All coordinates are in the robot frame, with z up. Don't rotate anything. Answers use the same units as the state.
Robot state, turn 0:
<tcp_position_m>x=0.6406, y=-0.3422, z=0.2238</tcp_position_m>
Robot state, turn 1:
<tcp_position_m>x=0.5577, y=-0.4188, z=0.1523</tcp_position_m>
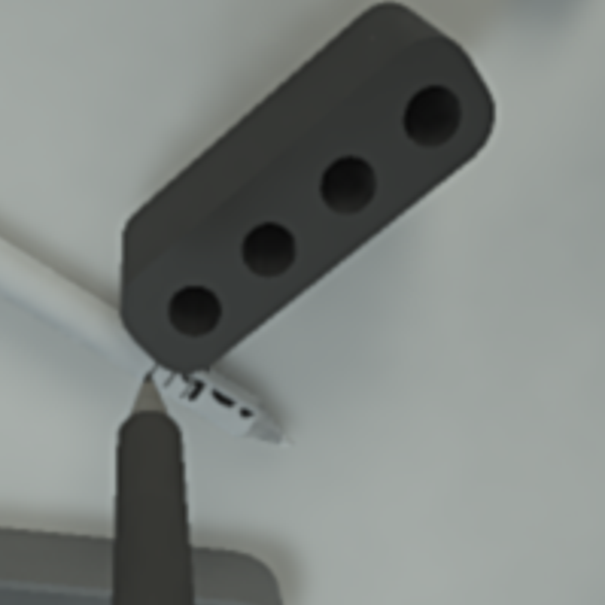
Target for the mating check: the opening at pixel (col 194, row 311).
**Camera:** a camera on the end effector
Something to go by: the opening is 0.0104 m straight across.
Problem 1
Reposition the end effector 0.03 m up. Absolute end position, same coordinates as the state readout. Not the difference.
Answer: x=0.5577, y=-0.4188, z=0.1823

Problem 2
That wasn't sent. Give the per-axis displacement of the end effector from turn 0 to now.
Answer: x=-0.0829, y=-0.0766, z=-0.0715
